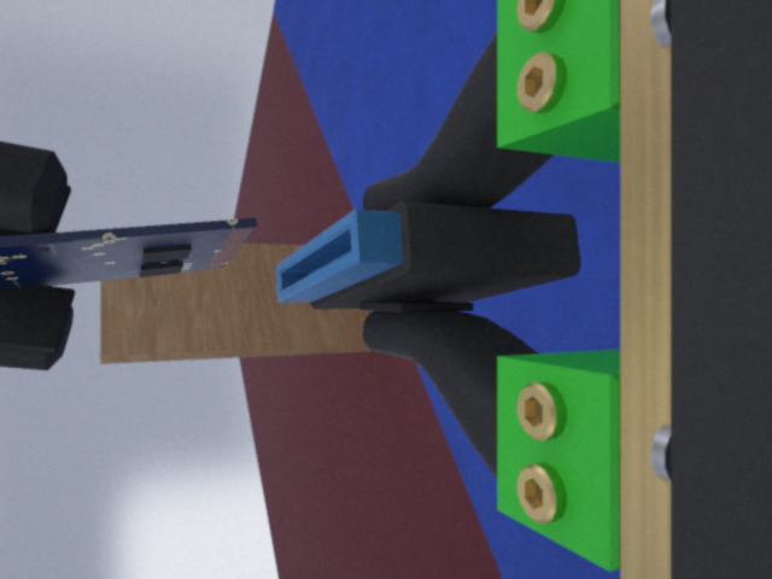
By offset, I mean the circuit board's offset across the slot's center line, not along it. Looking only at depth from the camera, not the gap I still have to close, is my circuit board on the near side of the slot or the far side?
It's on the far side.

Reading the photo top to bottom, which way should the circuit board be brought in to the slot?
Toward the bottom

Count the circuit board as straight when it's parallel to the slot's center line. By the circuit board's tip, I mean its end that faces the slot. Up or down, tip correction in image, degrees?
Down 7°

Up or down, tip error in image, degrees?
Up 7°
